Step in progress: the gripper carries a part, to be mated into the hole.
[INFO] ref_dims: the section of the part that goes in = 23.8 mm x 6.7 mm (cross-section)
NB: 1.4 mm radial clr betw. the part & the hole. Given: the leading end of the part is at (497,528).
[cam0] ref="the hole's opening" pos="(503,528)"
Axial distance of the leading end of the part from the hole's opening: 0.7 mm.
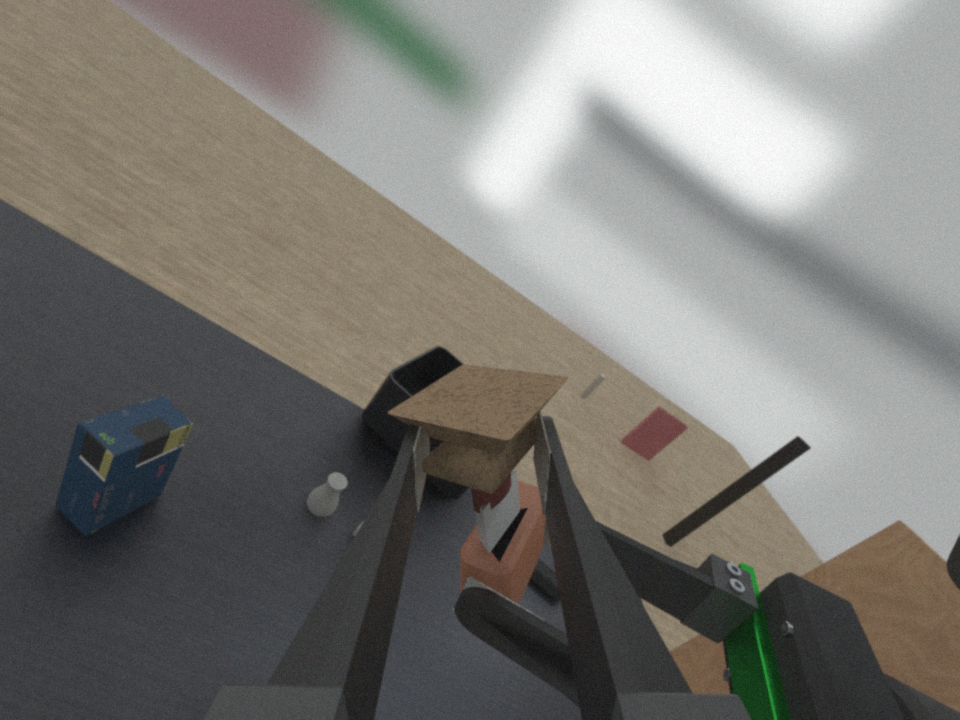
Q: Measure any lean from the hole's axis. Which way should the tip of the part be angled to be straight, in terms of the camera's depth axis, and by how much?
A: Away from the camera, 2°

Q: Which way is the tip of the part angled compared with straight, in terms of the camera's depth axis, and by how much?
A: Toward the camera, 2°

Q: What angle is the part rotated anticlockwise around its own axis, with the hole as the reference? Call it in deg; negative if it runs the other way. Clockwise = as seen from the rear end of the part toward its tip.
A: -6

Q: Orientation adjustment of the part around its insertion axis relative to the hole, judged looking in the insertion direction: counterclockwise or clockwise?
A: counterclockwise

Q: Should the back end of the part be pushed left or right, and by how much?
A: Right, 7°

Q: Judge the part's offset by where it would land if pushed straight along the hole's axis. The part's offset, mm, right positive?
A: -2.1 mm

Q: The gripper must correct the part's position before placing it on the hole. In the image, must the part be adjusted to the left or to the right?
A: To the right

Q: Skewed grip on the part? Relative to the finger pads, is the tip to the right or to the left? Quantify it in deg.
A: 7° right

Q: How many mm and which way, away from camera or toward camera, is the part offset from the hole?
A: 0.9 mm toward the camera.

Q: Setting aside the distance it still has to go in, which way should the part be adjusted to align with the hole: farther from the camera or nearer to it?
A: Farther
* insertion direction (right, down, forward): [-0.01, 0.92, 0.39]
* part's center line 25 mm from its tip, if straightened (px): (499,473)
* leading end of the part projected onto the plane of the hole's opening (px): (497,530)
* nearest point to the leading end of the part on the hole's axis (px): (503,527)
